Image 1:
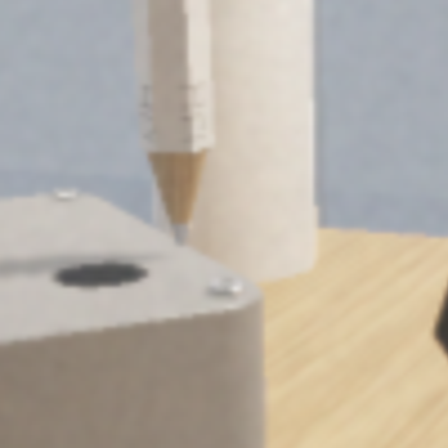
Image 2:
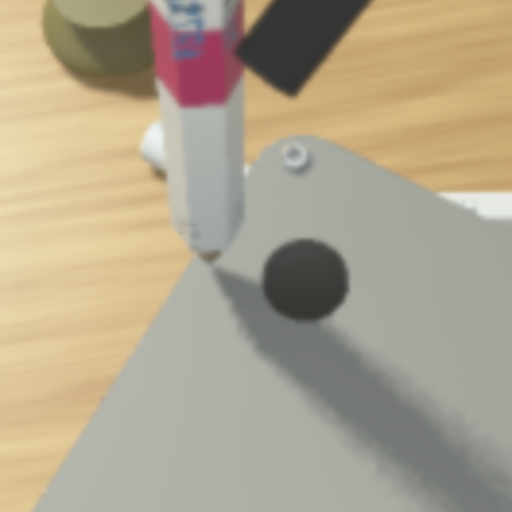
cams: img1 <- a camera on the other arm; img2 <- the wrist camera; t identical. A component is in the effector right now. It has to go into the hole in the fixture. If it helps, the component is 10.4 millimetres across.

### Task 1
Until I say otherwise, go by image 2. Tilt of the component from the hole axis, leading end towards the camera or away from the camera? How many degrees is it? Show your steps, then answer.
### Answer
Leading end at (209, 262)
50 mm back along its center line: (202, 99)
If it were straight, that would be at (177, 111)
The difference has a component of 9.0 px away from the camera
At about 7.28 px/mm, that's 9.0 / 7.28 = 1.2 mm
Its rear end leans asin(1.2 / 50) = 1° that way, so its leading end points towards the camera
Answer: towards, 1°
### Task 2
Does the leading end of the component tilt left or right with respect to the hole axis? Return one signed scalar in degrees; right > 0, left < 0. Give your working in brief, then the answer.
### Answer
Leading end at (209, 262)
50 mm back along its center line: (202, 99)
If it were straight, that would be at (177, 111)
The difference has a component of 26.2 px right
At about 8.25 px/mm, that's 26.2 / 8.25 = 3.2 mm
Its rear end leans asin(3.2 / 50) = 4° that way, so its leading end points left
Answer: -4
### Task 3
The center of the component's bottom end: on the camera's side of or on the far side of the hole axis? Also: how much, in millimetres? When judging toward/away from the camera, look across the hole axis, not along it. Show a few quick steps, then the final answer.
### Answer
Image 2: leading end at (209, 262), hole at (305, 279)
Image 1: leading end at (181, 246), hole at (100, 275)
Let g be the gap along the axis, d the offset away from image 2's camera, and s the offset to the right in image 2
s ≈ -13.8 mm
In image 2 it looks 3.3 mm out along the axis: 0.35 g + 0.93 d + 0.08 s = 3.3
In image 1 it looks 3.4 mm out along the axis: 0.97 g - 0.14 d - 0.2 s = 3.4
Solving: g = 1.3 mm, d = 4.3 mm
Answer: far side, 4.3 mm
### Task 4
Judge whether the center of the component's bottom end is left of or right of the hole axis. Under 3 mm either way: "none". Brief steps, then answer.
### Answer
Leading end at (209, 262), hole at (305, 279)
Gap along the axis ≈ 1.3 mm
Pushed straight in, it lands at (210, 265)
Its miss has a component of 92.3 px left
Scale that way ≈ 6.67 px/mm
Offset = 92.3 / 6.67 = 13.8 mm
Answer: left
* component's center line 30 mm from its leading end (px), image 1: (171, 34)
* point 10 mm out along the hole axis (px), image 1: (97, 200)
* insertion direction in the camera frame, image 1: [0.03, 0.99, 0.10]
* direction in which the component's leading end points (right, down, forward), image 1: [0.04, 0.98, 0.17]
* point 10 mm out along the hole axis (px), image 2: (304, 255)
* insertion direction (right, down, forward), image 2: [0.10, 0.52, 0.85]
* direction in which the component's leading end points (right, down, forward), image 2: [0.04, 0.55, 0.83]
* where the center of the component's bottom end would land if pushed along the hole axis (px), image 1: (181, 255)
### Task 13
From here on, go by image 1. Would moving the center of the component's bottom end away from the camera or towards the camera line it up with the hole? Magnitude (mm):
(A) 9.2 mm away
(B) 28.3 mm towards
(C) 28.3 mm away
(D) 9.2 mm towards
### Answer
D
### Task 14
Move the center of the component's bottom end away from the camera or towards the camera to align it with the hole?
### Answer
towards
